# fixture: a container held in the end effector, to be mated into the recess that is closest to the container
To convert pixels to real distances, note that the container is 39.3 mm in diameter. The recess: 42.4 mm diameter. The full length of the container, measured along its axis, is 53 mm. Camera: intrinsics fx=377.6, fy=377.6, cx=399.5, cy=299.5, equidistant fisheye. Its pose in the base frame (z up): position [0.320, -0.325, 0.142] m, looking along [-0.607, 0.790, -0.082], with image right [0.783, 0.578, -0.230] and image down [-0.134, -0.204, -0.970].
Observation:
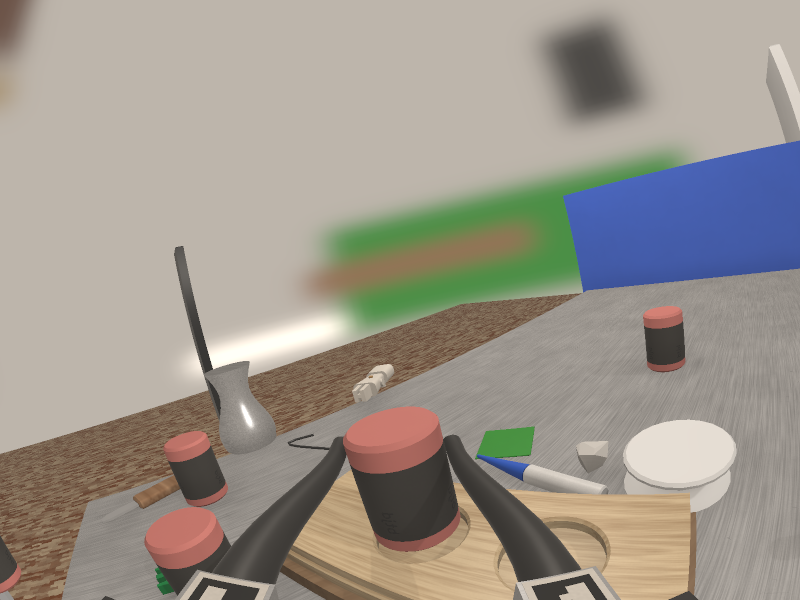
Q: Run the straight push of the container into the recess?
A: Yes. It's lined up and straight, so slide it straight in.
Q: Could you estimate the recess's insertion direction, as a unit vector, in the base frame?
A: [0.00, 0.00, -1.00]
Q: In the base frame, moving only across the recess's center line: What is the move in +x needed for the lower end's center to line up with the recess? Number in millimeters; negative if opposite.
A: +0.8
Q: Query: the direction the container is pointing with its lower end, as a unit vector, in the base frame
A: [0.00, 0.00, -1.00]
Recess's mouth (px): [421, 529]
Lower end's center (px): [417, 525]
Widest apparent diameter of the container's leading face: 78 px
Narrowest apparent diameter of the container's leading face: 46 px
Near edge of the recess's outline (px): [429, 558]
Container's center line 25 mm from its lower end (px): [405, 482]
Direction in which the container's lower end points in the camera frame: [0.23, 0.97, 0.08]
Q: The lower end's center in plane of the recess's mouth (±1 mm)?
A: No
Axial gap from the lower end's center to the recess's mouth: 2.7 mm
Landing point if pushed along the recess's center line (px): [419, 529]
